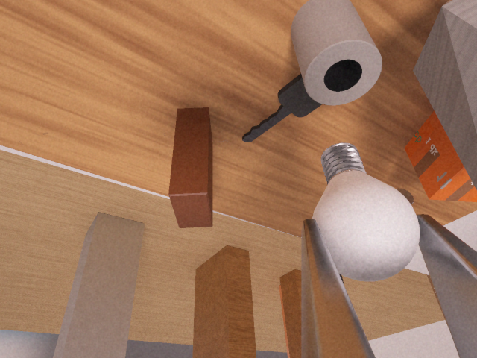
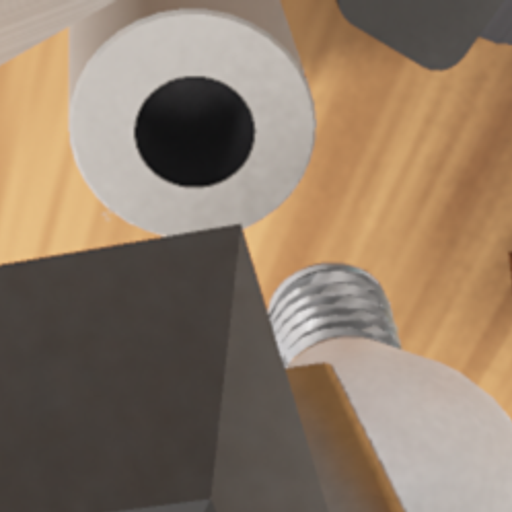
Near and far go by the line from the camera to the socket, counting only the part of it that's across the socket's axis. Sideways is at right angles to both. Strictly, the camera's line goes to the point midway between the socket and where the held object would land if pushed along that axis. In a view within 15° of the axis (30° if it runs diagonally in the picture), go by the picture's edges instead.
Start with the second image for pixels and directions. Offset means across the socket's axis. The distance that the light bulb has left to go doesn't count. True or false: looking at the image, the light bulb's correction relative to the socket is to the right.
False
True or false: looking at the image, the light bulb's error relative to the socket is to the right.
True
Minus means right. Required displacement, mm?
9.2 mm
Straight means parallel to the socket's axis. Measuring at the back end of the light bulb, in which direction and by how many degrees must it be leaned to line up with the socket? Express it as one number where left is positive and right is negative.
-2°
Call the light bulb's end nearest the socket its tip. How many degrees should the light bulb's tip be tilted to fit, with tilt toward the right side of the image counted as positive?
-2°
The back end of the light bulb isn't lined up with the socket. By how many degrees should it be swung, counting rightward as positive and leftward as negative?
+2°
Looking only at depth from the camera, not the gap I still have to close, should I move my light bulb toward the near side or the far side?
Toward the near side.
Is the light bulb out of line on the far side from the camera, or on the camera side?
On the far side from the camera, 5.7 mm.
